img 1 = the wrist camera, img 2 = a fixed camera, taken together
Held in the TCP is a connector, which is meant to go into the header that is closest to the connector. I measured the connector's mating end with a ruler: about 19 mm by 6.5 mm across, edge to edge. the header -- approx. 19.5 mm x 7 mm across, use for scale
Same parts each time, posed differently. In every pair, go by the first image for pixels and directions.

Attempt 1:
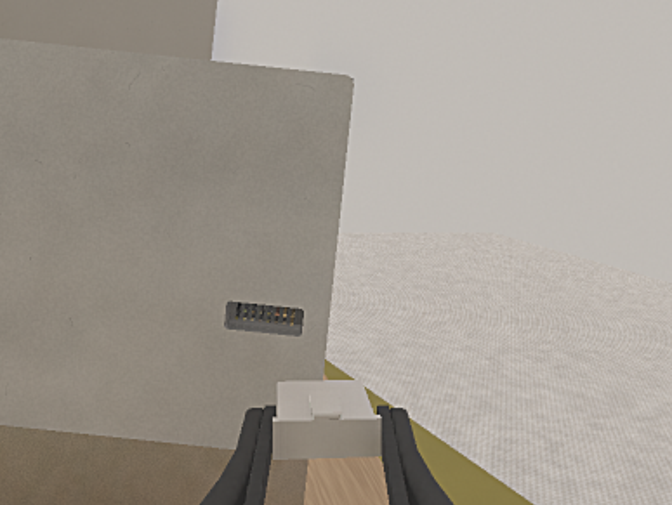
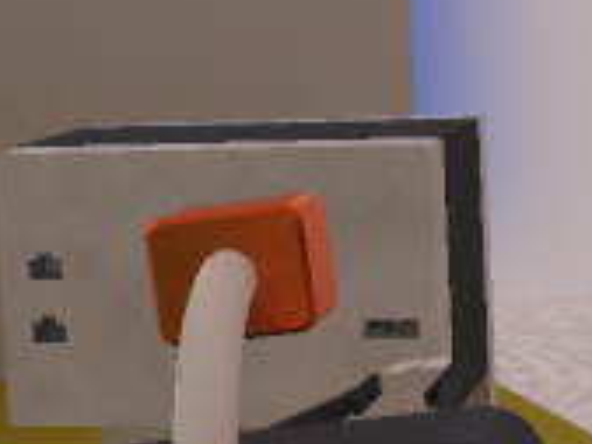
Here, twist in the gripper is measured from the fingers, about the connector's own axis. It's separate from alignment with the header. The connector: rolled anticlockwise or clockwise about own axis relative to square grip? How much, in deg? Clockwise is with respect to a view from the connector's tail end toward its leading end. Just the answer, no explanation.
0.1° anticlockwise

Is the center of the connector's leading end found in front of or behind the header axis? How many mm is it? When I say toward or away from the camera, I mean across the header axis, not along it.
8.9 mm behind

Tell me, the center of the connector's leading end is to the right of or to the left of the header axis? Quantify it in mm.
15.5 mm right

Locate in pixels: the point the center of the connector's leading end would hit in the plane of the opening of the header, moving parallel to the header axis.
[320, 363]

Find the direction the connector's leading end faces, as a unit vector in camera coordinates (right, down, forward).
[-0.07, 0.06, 1.00]

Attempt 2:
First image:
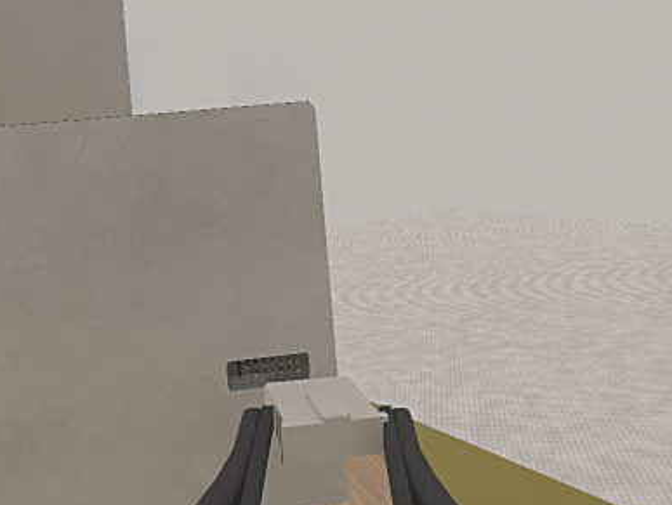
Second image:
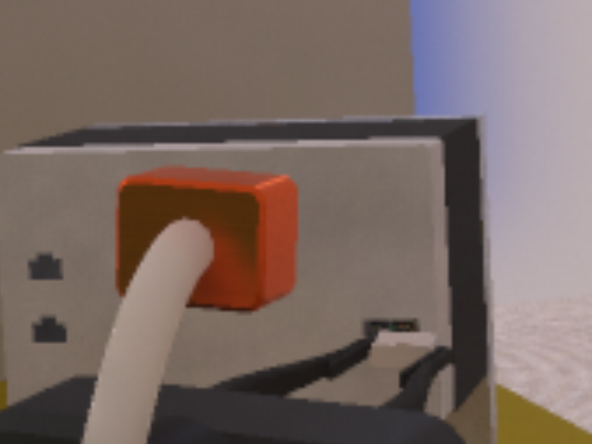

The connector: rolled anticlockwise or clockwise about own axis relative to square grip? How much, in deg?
0.2° anticlockwise

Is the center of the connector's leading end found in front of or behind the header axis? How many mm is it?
2.4 mm behind

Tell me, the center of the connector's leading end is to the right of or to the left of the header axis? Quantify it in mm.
7.9 mm right

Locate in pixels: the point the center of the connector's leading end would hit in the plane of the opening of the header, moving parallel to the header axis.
[303, 375]

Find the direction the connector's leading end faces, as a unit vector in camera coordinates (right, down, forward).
[-0.25, 0.03, 0.97]

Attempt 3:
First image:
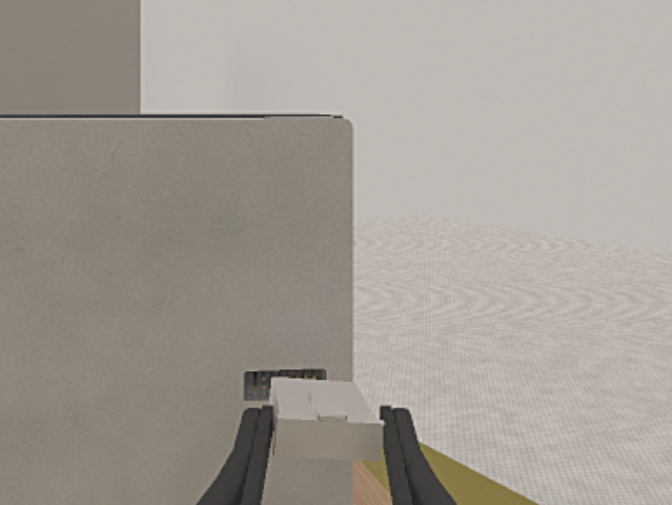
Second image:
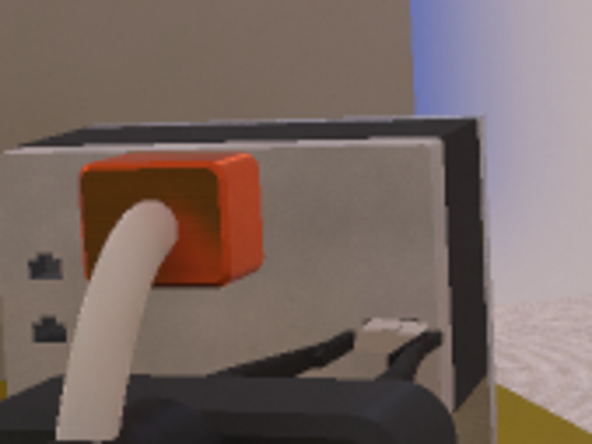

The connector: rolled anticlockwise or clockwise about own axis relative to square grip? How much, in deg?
6.3° clockwise

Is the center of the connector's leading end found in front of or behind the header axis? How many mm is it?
0.7 mm in front

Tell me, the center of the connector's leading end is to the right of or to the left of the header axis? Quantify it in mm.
5.7 mm right

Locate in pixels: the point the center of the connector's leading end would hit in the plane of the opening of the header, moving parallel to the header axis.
[308, 376]

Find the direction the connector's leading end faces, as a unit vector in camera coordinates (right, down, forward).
[-0.15, 0.04, 0.99]

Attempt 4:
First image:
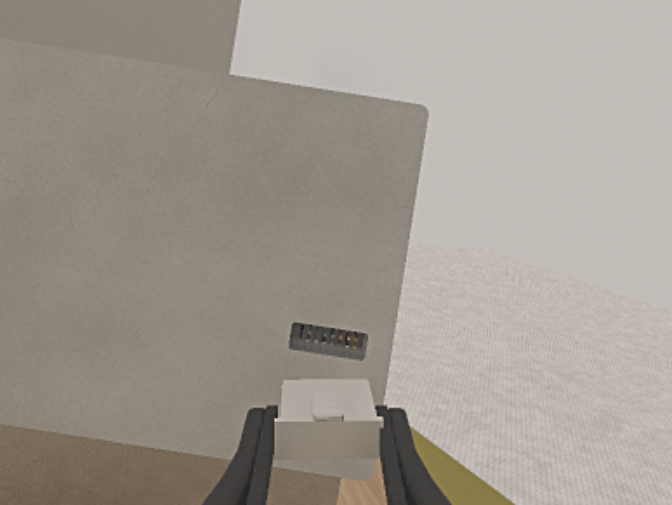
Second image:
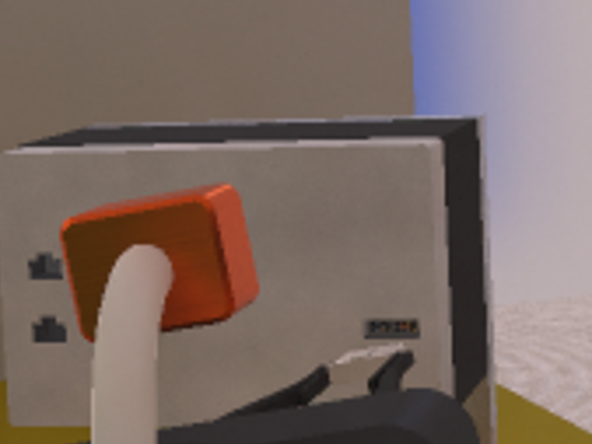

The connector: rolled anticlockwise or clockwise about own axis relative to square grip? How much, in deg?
0.0°

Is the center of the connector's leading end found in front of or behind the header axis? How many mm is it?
4.8 mm behind

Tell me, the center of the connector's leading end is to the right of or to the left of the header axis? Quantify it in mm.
0.7 mm left

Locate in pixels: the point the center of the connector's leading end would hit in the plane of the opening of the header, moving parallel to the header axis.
[325, 360]

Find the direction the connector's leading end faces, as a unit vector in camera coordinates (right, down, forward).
[-0.02, 0.04, 1.00]

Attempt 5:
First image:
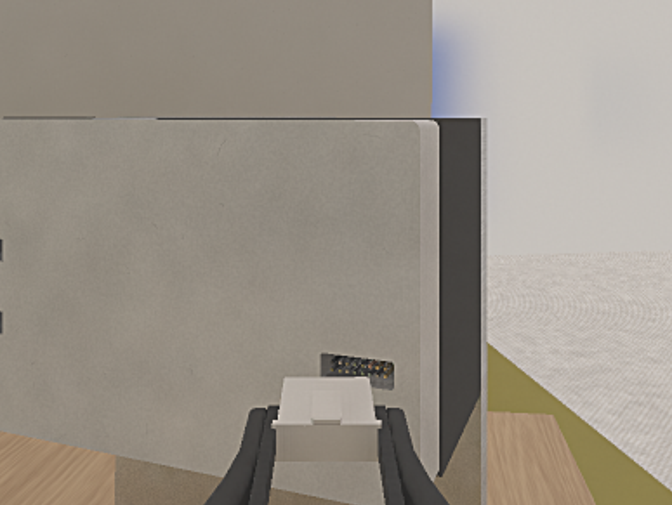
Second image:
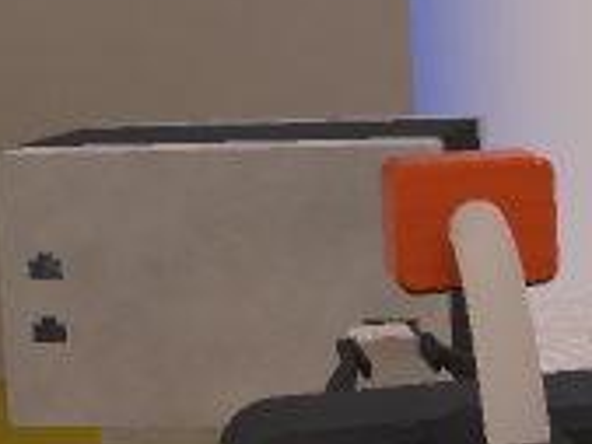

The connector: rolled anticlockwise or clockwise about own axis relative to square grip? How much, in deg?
0.1° anticlockwise

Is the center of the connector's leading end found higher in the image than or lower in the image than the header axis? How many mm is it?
2.6 mm higher

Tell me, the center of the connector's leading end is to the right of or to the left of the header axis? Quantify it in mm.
0.4 mm right

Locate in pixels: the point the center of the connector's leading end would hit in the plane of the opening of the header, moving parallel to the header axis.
[357, 360]

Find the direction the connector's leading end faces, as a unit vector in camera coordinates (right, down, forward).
[0.00, 0.00, 1.00]

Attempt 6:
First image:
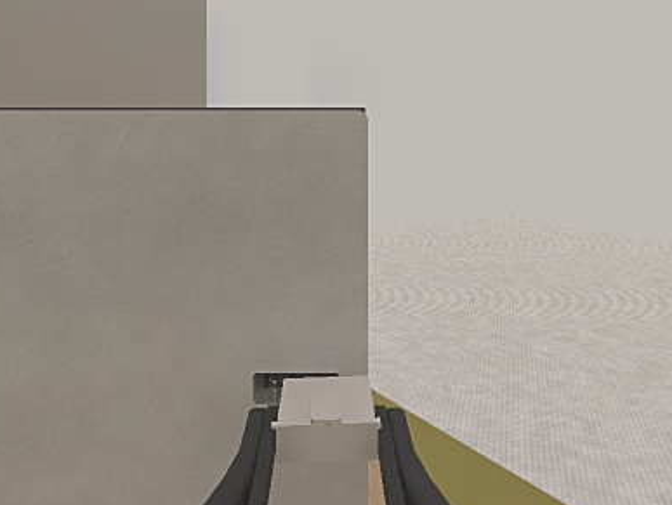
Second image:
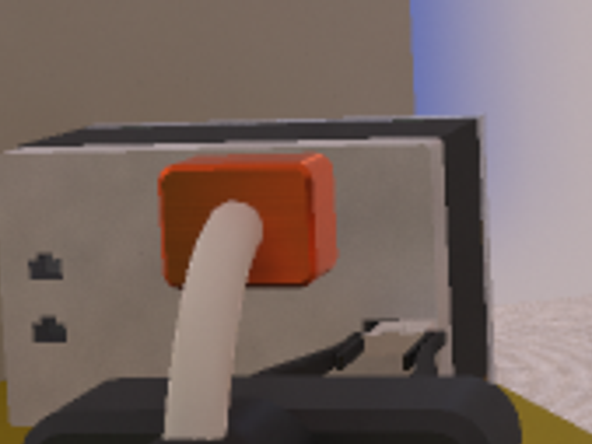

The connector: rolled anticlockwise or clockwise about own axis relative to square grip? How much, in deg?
2.1° anticlockwise

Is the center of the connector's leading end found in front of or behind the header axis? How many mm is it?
0.7 mm in front

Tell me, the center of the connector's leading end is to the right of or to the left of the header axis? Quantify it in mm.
6.8 mm right

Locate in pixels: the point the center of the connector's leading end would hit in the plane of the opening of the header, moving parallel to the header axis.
[326, 387]

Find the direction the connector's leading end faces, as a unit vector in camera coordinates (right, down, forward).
[0.00, 0.00, 1.00]
